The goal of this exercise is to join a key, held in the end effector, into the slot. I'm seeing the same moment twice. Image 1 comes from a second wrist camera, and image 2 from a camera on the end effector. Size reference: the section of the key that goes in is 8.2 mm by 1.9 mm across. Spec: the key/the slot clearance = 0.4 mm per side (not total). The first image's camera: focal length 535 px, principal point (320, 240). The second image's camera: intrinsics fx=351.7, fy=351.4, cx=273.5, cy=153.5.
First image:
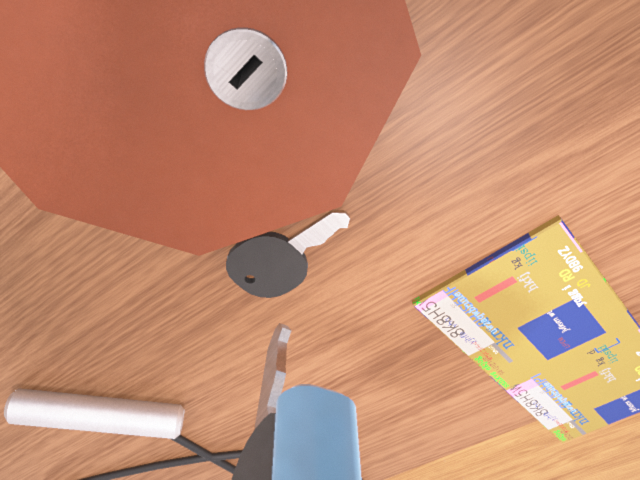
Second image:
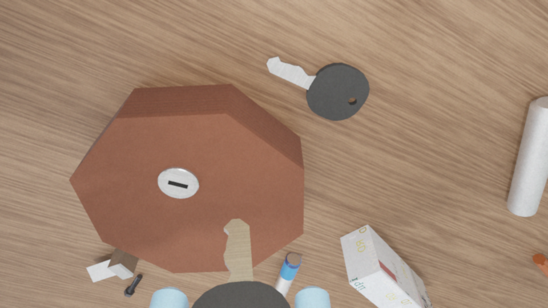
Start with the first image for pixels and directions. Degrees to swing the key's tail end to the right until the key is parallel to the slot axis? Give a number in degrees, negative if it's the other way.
3.8
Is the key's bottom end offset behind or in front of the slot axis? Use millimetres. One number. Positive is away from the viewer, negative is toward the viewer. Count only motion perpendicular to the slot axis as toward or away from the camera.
35.4
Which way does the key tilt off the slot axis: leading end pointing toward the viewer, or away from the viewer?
toward
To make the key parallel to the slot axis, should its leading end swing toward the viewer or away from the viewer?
away
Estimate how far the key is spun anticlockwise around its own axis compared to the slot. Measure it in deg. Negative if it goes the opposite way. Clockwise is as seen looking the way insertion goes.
19.4
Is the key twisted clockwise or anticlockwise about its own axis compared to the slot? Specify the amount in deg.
anticlockwise, 19.4 degrees
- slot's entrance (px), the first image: (245, 72)
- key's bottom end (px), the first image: (281, 327)
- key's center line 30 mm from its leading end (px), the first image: (259, 473)
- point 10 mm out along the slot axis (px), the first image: (240, 90)
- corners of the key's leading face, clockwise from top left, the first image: (279, 322), (287, 325), (283, 332), (274, 329)
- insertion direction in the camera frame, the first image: [-0.01, -0.62, 0.79]
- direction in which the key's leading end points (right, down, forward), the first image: [0.06, -0.67, 0.74]
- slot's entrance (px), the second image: (178, 184)
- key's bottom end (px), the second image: (235, 220)
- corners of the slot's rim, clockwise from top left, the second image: (168, 180), (188, 184), (187, 188), (167, 184)
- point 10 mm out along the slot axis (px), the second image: (173, 200)
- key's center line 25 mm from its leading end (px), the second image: (238, 295)
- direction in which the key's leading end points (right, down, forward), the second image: [-0.11, -0.65, 0.76]
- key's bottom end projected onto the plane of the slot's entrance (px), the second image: (243, 142)
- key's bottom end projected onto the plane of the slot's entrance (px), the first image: (287, 210)
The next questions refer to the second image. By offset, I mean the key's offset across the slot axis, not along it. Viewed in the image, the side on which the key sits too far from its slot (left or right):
Right
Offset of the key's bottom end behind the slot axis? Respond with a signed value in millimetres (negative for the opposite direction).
-30.2
